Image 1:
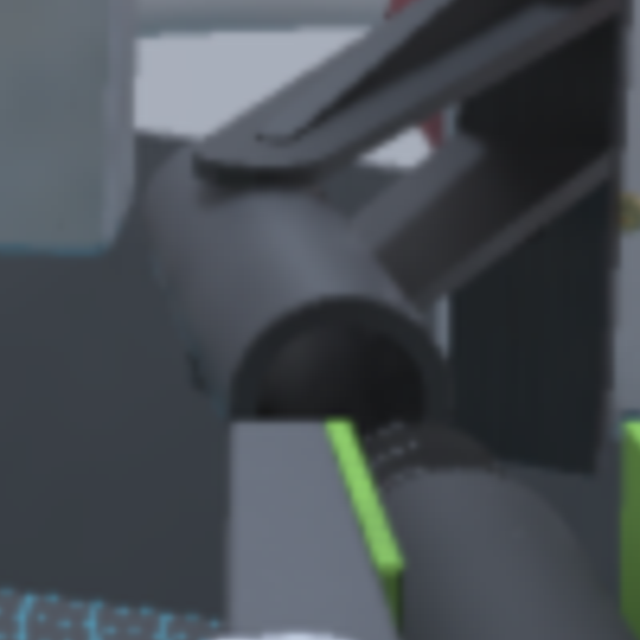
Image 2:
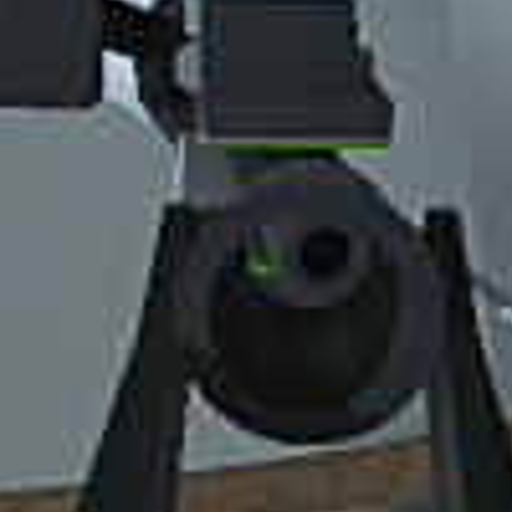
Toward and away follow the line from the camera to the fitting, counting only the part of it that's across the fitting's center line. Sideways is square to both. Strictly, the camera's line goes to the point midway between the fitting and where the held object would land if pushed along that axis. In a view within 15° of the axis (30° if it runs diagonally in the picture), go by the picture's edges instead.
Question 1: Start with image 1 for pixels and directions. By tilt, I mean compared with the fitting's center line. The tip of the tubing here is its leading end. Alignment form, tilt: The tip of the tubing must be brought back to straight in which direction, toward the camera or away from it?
The tip must be brought back 7.2° toward the camera.

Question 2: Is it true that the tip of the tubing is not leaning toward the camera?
Yes

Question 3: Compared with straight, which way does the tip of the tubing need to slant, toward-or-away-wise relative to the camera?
Toward the camera

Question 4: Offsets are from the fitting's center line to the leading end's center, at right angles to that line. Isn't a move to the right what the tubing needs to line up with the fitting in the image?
Yes

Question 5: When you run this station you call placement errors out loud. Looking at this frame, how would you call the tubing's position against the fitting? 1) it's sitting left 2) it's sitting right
1

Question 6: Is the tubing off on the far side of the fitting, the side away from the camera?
No

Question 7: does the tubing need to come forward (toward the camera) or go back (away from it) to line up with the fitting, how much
back, 3.9 mm

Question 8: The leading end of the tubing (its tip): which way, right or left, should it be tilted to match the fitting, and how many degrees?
Left, 3.7°

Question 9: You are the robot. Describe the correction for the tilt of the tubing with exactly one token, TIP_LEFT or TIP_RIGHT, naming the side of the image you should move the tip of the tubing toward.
TIP_LEFT
